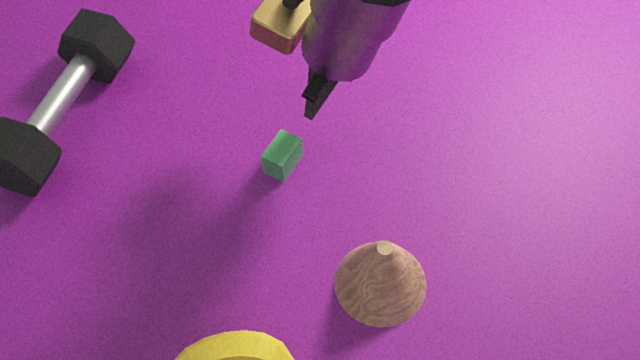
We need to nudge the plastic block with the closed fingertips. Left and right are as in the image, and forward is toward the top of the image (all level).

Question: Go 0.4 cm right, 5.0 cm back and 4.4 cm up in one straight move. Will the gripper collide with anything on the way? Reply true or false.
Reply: false
